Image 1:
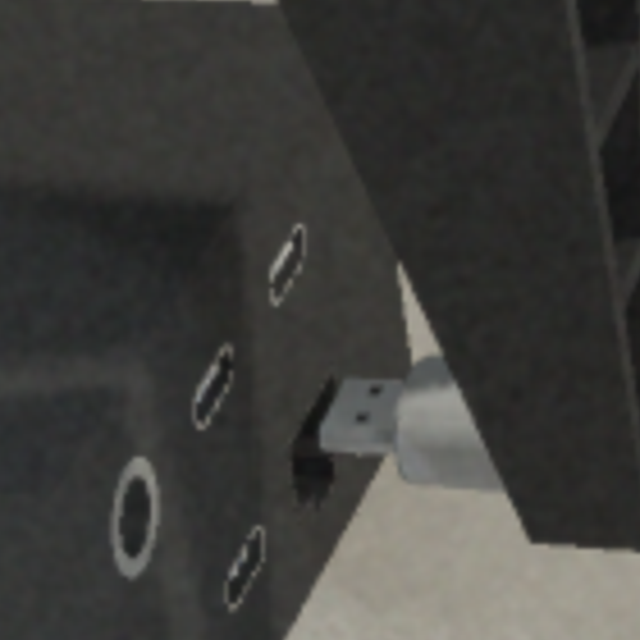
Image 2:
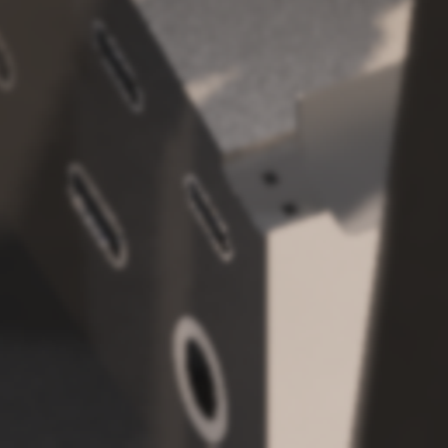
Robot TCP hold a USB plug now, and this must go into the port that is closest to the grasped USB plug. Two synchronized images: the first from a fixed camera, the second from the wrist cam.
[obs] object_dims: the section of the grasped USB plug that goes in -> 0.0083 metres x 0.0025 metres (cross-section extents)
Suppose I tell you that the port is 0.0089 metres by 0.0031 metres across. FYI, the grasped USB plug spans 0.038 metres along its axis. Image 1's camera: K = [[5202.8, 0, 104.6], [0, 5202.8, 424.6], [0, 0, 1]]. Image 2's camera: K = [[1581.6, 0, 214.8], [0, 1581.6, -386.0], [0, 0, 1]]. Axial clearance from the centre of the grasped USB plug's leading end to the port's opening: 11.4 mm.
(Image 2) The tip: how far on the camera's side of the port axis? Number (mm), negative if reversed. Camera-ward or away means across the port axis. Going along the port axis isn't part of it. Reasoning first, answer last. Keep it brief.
Image 2: tip at [241, 195], port at [96, 215]
Image 1: tip at [333, 414], port at [213, 386]
Let g be the gap along the axis, d the offset away from image 2's camera, and s the offset downward in image 2
s ≈ 2.2 mm
In image 2 it looks 11.2 mm out along the axis: 0.93 g + 0.38 d = 11.2
In image 1 it looks 1.5 mm across the axis (down is positive): 1.0 d - 0.07 s = 1.5
Solving: g = 11.4 mm, d = 1.7 mm
=> -1.7
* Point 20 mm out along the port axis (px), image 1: [442, 403]
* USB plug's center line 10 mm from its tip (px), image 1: [449, 421]
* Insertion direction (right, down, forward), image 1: [-0.92, -0.07, 0.37]
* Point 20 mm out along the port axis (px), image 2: [326, 133]
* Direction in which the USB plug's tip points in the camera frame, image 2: [-0.90, 0.39, 0.20]
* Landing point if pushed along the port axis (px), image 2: [112, 240]
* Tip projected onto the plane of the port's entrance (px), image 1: [202, 404]
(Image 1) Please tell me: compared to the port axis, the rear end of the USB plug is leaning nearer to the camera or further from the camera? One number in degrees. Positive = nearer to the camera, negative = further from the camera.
0
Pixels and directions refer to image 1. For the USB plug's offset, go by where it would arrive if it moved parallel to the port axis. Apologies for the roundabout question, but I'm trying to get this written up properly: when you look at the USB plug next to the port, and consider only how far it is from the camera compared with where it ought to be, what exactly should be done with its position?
Move it farther from the camera
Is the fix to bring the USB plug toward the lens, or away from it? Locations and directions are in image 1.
Away from the lens, 2.3 mm.
